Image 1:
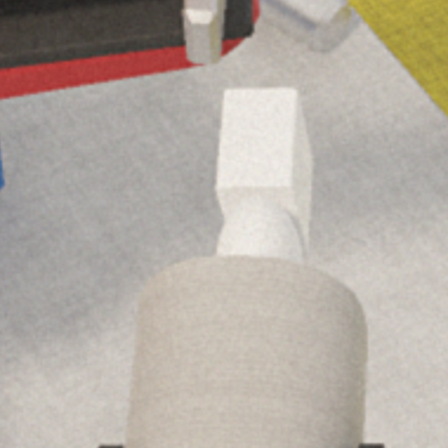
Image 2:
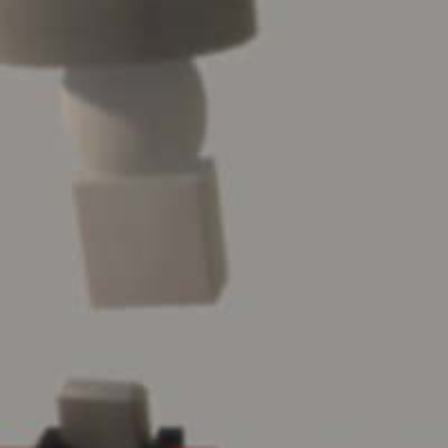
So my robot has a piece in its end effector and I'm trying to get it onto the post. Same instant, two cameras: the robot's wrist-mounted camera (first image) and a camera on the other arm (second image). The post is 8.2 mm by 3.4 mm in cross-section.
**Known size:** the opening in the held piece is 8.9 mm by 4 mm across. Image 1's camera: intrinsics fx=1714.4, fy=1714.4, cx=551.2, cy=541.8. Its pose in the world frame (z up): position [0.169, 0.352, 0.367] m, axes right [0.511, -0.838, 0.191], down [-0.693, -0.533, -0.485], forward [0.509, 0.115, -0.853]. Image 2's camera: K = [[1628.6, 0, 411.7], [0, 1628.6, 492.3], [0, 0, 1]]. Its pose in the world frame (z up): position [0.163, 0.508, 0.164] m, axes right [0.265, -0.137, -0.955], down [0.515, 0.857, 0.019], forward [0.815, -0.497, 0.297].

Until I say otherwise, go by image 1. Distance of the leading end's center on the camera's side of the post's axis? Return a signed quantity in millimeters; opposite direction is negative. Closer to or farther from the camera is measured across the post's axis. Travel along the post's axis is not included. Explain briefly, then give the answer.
Image 1: leading end at [269, 125], post at [201, 43]
Image 2: leading end at [160, 294], post at [100, 383]
Let g be the gap along the axis, d the offset away from image 1's camera, and s the offset to the right in image 1
s ≈ 7.4 mm
In image 1 it looks 7.0 mm out along the axis: 0.8 g + 0.61 d - 0.02 s = 7.0
In image 2 it looks 7.8 mm out along the axis: 0.93 g - 0.18 d + 0.33 s = 7.8
Solving: g = 6.4 mm, d = 3.3 mm
Answer: -3.3

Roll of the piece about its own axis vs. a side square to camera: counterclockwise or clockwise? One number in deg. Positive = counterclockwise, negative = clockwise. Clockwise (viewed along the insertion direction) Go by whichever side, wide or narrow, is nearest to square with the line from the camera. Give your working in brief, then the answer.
Across its leading end, its midline runs from [234, 126] to [305, 125]
Square to the camera, that would run from [233, 121] to [306, 129]
So it's rolled about 11° counterclockwise
Answer: 11

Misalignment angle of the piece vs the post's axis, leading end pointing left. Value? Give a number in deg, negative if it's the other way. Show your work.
Leading end at [269, 125]
30 mm back along its center line: [252, 381]
If it were straight, that would be at [252, 387]
The difference has a component of 0.7 px left
At about 10.63 px/mm, that's 0.7 / 10.63 = 0.1 mm
Its tail end leans asin(0.1 / 30) = 0° that way
Answer: 0

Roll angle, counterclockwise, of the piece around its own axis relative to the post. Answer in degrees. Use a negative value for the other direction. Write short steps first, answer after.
Across its leading end, its midline runs from [234, 126] to [305, 125]
Matched to the post, that would run from [233, 122] to [306, 128]
So it's rolled about 8° counterclockwise
Answer: 8

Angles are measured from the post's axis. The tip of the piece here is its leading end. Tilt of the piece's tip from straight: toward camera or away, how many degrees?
Away, 2°

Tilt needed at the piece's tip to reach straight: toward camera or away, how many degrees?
Toward, 2°
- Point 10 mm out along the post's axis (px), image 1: [194, 126]
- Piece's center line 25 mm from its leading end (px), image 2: [123, 24]
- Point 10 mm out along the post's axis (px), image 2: [88, 281]
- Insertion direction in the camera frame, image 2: [0.02, 0.89, 0.45]
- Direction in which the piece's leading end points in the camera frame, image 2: [0.06, 0.90, 0.44]
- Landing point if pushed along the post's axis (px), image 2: [165, 357]
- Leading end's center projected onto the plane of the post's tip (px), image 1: [273, 73]
